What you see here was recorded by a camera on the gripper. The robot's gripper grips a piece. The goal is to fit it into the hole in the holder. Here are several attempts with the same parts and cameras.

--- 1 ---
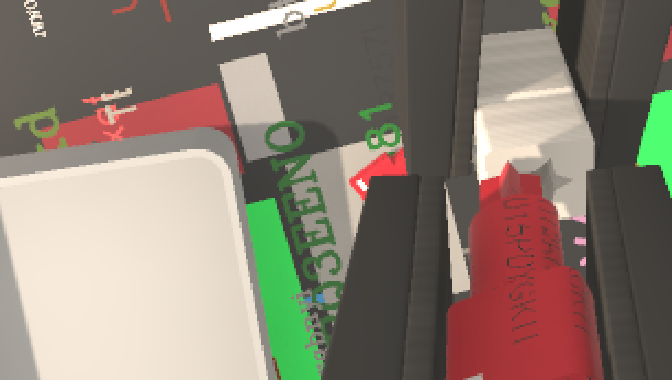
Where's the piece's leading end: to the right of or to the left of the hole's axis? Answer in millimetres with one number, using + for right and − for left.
-3.3

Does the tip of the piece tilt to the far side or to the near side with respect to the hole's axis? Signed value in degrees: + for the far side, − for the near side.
8

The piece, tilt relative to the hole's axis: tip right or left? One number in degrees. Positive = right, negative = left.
6
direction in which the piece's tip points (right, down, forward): [-0.02, -0.52, 0.85]

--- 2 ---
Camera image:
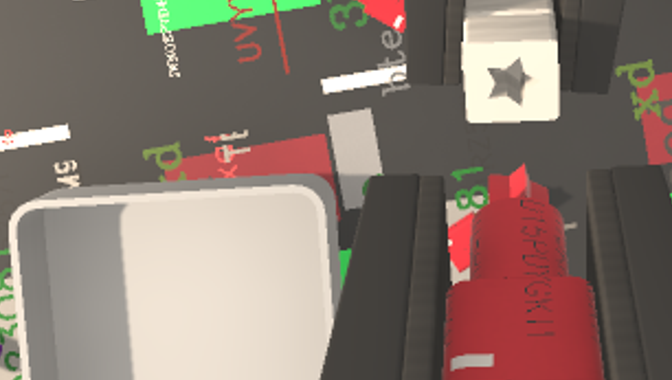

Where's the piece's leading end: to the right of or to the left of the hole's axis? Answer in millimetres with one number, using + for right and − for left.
0.0

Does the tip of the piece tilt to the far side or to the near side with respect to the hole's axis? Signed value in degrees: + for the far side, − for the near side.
0

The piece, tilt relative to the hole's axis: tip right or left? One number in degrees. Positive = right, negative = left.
0
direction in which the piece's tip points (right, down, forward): [0.00, -0.49, 0.87]

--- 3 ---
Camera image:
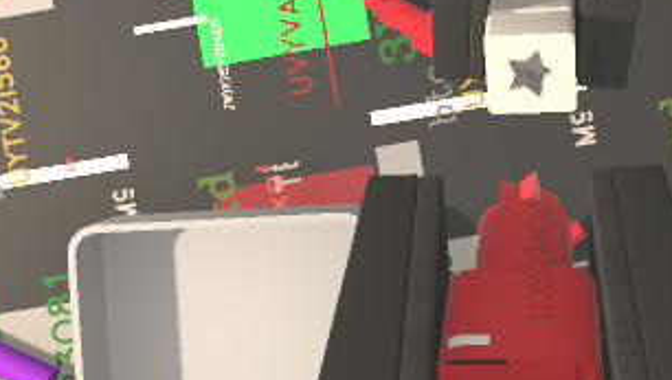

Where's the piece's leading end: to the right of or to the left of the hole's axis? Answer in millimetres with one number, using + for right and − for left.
0.0

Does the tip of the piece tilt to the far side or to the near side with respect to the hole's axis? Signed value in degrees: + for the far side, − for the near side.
2

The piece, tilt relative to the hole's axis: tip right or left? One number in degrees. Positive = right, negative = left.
0
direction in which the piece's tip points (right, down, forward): [0.05, -0.40, 0.91]

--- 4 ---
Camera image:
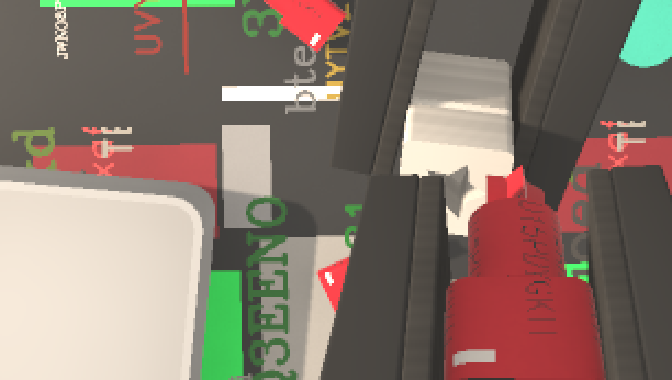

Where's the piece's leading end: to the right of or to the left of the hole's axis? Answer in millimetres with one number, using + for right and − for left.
6.8

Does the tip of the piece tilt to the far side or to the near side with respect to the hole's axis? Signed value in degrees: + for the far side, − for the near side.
1

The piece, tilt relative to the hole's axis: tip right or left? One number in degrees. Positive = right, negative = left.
-1
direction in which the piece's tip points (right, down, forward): [-0.02, -0.47, 0.88]

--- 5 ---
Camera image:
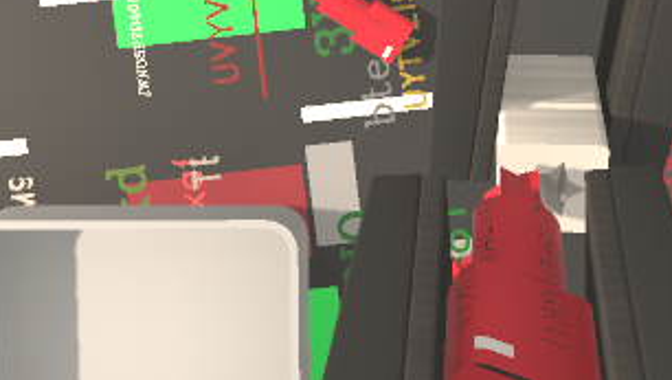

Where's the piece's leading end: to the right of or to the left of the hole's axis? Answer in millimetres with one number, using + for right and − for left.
-4.3

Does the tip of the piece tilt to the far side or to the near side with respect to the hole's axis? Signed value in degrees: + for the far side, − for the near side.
0

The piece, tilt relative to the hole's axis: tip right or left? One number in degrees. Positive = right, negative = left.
0
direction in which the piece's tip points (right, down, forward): [0.00, -0.49, 0.87]

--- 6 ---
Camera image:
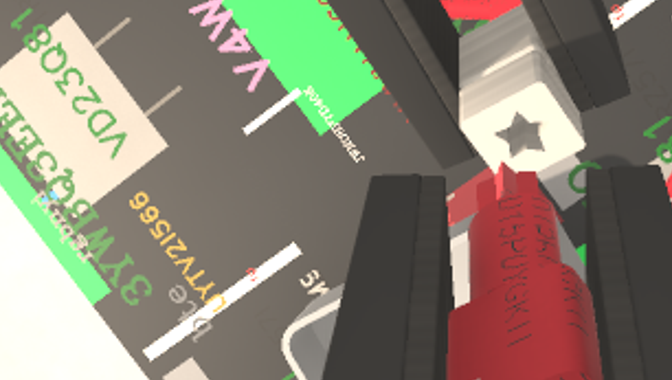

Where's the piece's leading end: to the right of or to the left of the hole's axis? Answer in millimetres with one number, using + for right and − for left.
-2.3

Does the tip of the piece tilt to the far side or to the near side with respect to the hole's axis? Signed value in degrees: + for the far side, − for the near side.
0

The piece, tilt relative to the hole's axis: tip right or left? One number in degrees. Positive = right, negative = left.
0
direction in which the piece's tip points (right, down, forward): [-0.03, -0.53, 0.85]

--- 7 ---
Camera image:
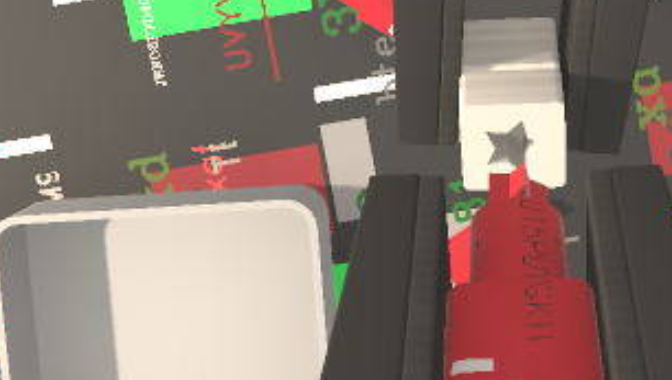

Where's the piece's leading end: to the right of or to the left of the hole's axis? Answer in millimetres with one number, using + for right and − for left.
0.1

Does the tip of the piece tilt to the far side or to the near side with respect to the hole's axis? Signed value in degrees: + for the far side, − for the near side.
0

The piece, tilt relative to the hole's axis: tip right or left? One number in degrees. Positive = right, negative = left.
0
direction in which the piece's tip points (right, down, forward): [0.00, -0.51, 0.86]

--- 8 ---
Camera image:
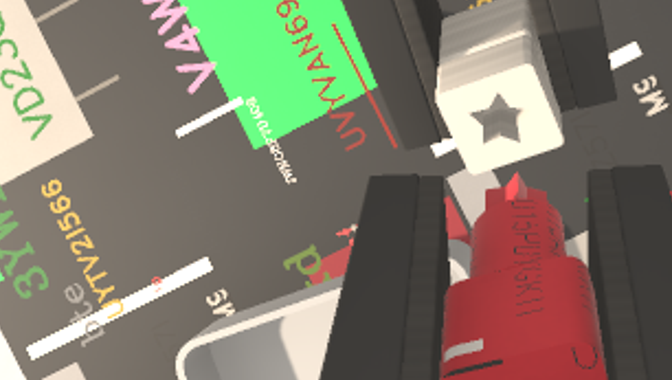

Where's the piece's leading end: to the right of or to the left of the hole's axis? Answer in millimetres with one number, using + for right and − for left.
1.6

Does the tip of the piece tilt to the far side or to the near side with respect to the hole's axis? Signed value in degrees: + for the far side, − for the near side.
5
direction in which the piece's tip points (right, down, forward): [0.00, -0.39, 0.92]
